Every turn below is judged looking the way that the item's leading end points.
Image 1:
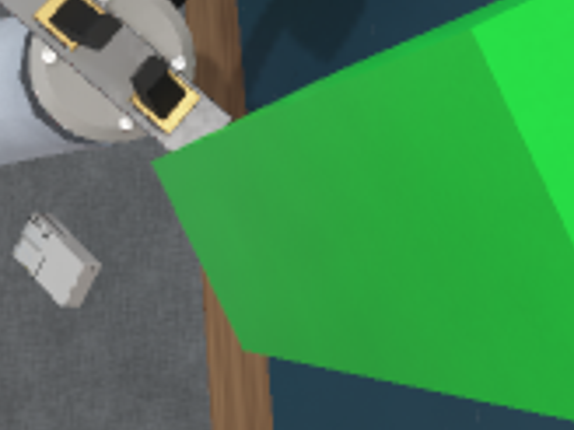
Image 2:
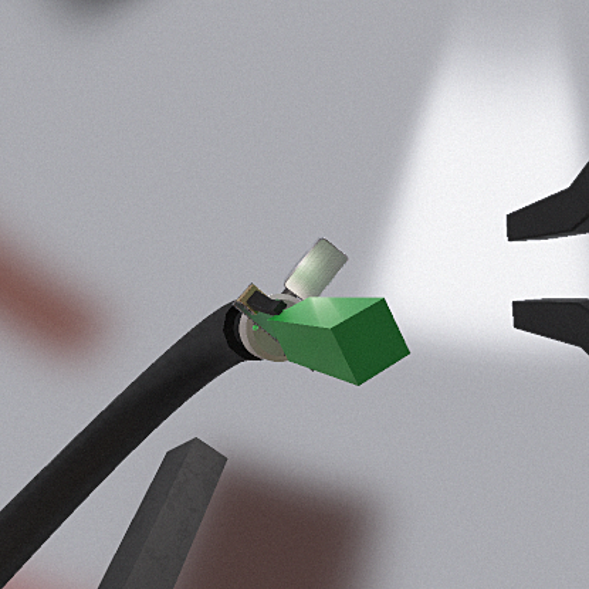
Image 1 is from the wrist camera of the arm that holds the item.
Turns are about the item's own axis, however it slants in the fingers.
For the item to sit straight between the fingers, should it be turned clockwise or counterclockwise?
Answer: Clockwise
